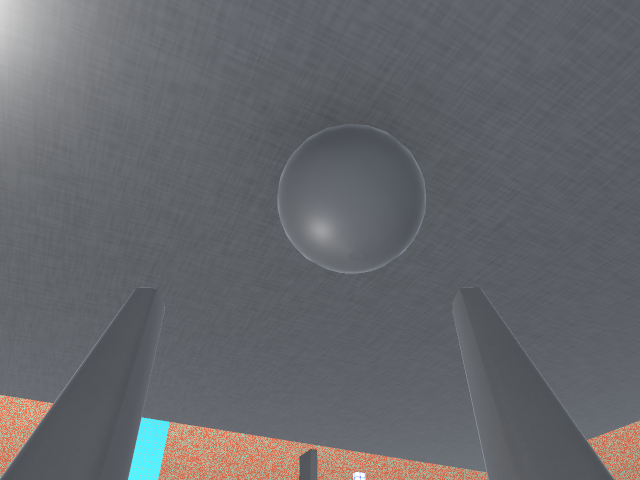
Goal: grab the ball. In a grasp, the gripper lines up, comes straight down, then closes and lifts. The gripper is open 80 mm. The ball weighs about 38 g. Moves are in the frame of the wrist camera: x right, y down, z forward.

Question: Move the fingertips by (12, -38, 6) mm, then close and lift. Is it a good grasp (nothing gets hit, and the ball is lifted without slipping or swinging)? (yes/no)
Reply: no

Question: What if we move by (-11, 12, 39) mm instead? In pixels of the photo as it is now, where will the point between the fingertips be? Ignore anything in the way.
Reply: (279, 316)

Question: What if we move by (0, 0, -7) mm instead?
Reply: (308, 300)

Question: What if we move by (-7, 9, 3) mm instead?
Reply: (285, 326)

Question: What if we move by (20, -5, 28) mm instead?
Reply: (372, 270)

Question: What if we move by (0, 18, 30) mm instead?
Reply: (311, 339)

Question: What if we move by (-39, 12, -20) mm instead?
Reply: (135, 362)

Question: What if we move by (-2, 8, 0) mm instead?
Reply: (303, 325)
